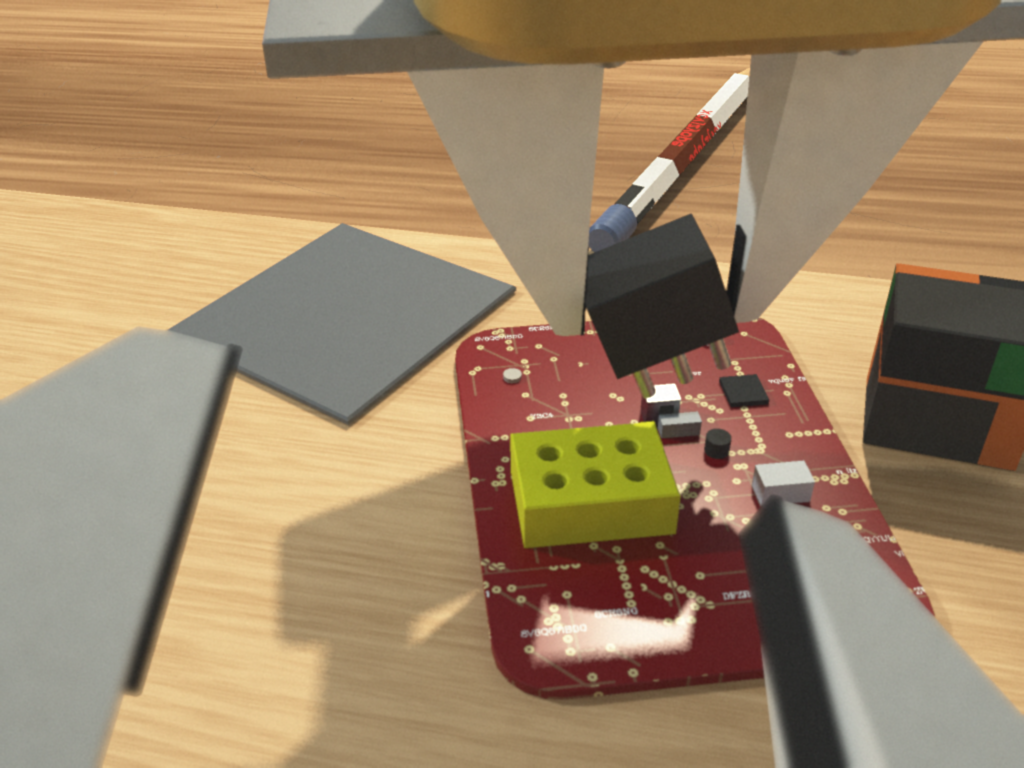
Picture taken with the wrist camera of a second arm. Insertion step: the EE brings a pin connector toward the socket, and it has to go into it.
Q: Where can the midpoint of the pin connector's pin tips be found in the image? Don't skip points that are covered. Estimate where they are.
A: (681,366)

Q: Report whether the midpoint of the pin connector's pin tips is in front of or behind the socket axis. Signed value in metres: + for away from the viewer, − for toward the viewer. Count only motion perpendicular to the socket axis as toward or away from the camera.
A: 0.0203

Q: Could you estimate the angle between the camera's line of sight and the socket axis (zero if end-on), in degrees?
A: 48

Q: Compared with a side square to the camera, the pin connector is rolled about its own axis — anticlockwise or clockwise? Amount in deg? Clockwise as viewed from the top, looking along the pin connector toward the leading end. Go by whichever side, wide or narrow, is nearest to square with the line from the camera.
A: 1° anticlockwise

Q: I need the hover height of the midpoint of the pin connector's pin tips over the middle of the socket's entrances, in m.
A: 0.0102

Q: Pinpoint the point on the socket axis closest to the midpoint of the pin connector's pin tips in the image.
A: (594,422)

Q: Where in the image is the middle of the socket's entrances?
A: (592,462)

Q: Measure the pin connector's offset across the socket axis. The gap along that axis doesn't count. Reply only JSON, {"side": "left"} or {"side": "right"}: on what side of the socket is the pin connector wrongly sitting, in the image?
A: {"side": "right"}

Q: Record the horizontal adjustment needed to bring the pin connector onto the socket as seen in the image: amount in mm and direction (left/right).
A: 16.0 mm left

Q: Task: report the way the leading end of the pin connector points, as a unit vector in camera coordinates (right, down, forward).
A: [0.37, 0.70, 0.61]

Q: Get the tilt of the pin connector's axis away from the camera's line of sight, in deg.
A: 49

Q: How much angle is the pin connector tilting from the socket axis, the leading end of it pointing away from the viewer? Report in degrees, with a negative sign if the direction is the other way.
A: 6

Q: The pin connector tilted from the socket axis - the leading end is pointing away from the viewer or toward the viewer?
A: Away

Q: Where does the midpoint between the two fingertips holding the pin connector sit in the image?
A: (654,323)
